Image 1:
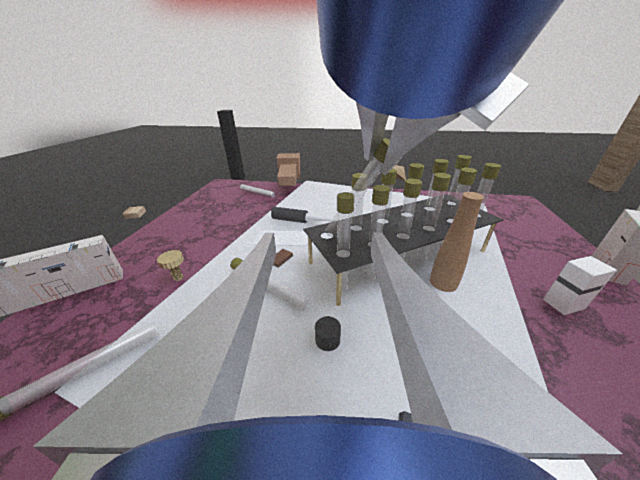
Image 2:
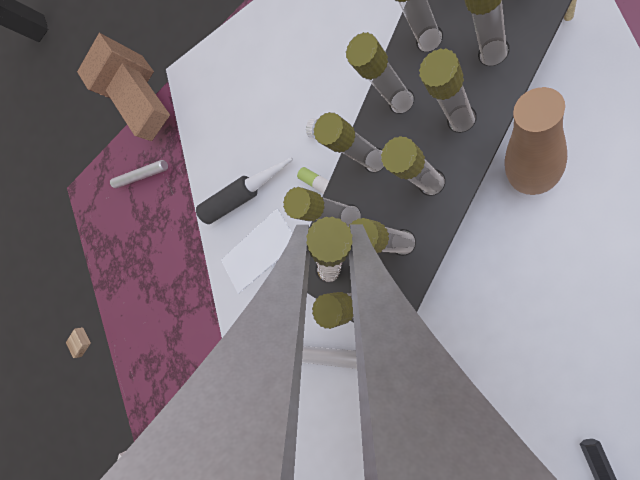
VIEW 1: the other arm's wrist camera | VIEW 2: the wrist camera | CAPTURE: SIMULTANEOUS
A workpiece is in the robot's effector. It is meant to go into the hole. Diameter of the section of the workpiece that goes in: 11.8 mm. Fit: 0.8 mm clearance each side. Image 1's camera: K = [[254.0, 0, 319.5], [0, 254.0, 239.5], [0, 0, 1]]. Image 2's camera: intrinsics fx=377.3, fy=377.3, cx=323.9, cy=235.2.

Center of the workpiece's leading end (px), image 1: (330,233)
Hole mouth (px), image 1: (327,234)
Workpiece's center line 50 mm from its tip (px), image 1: (354,197)
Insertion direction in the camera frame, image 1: [0.02, 0.83, 0.55]
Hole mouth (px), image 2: (325,270)
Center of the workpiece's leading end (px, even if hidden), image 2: (329,271)
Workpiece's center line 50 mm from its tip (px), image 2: (329,261)
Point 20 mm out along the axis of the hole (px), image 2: (308,270)
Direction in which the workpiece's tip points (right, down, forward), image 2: [0.01, 0.19, 0.98]
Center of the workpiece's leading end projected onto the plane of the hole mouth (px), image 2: (332,271)
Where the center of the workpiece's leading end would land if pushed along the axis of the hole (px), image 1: (330,236)
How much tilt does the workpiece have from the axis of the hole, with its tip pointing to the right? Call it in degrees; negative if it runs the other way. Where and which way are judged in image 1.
-26.0
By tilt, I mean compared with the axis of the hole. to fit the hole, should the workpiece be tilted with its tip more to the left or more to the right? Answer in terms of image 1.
right
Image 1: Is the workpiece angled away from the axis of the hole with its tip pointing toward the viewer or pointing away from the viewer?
Away
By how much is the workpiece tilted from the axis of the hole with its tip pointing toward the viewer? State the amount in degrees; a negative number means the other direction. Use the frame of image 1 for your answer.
-11.5
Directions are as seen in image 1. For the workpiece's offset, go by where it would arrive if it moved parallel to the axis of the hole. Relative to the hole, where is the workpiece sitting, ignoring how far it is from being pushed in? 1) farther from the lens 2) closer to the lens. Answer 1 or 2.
2
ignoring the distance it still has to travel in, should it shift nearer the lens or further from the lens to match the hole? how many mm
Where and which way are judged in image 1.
further from the lens, 3 mm
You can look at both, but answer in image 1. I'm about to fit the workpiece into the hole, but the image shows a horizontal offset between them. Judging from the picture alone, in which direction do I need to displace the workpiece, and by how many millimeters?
Left, 3 mm.
